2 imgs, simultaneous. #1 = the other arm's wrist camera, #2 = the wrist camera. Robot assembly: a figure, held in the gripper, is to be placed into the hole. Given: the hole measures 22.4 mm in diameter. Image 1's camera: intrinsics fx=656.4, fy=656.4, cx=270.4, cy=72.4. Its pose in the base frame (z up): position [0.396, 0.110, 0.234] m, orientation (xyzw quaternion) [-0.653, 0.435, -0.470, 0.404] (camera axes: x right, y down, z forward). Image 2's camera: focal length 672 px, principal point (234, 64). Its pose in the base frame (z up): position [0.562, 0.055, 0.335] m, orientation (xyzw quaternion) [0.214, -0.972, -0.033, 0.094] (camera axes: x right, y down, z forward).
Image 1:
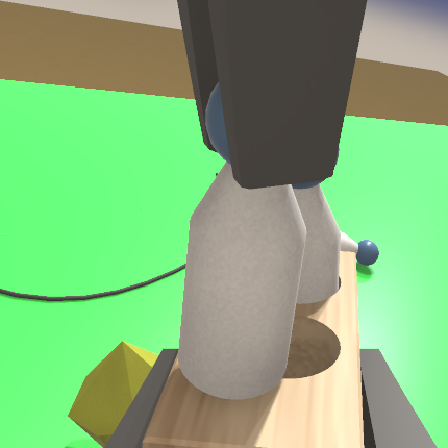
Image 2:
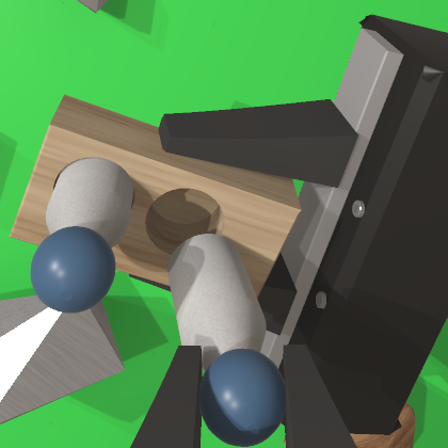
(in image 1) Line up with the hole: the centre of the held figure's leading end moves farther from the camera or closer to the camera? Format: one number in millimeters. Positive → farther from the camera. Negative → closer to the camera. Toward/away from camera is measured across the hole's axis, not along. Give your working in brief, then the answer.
Image 1: leading end at (232, 358), hole at (286, 343)
Image 2: leading end at (204, 266), hole at (184, 223)
Let g be the gap along the axis, d the offset away from image 1's camera, and s the offset to the right in image 1
s ≈ -10.9 mm
In image 1 it looks -3.0 mm out along the axis: 0.83 g + 0.55 d + 0.02 s = -3.0
In image 2 it looks 5.8 mm across the axis (right is positive): -0.97 d + 0.24 s = 5.8
Solving: g = 2.4 mm, d = -8.7 mm
Answer: 8.7
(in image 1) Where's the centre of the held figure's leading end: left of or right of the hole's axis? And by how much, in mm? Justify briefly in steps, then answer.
Leading end at (232, 358), hole at (286, 343)
Gap along the axis ≈ 2.4 mm
Pushed straight in, it lands at (232, 369)
Its miss has a component of 53.9 px left
Scale that way ≈ 4.95 px/mm
Offset = 53.9 / 4.95 = 10.9 mm
Answer: 10.9 mm left
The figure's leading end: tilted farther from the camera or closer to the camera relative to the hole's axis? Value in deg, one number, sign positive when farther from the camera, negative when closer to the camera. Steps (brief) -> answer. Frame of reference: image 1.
If it were straight, the figure would be seen about 55° from end-on
It's seen about 48° from end-on
Its back end leans 55 - 48 = 7° closer to the camera, so its leading end points farther from the camera
Answer: 7
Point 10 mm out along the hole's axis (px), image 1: (287, 300)
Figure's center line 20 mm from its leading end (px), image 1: (242, 271)
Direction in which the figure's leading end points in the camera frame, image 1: [-0.12, 0.94, 0.32]
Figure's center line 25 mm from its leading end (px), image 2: (220, 320)
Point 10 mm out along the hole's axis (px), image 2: (184, 243)
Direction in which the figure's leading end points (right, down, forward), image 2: [-0.20, -0.27, 0.94]
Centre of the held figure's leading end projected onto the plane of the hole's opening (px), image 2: (204, 260)
